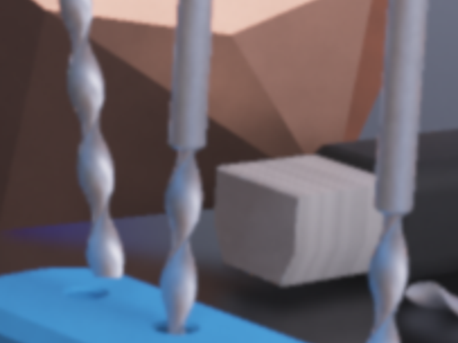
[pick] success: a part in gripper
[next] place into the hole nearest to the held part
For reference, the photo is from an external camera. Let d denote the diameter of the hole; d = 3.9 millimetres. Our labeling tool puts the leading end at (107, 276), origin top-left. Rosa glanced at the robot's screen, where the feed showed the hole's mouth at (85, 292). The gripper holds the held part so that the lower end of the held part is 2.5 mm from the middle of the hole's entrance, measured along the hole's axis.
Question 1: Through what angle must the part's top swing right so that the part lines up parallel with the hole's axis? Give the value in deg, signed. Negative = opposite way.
9
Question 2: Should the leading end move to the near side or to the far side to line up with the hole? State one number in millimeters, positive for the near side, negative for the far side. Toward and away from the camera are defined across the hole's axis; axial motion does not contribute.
-2.6
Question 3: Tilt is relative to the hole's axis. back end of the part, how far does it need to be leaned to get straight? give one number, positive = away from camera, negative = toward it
-5°
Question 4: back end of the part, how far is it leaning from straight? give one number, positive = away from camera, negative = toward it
+5°
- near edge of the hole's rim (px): (85, 298)
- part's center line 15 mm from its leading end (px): (90, 127)
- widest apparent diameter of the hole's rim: 40 px
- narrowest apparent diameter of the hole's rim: 11 px
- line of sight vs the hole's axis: 74°
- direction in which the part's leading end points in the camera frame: [0.09, 0.99, 0.10]
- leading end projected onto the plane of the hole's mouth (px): (105, 300)
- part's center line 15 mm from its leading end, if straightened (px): (115, 129)
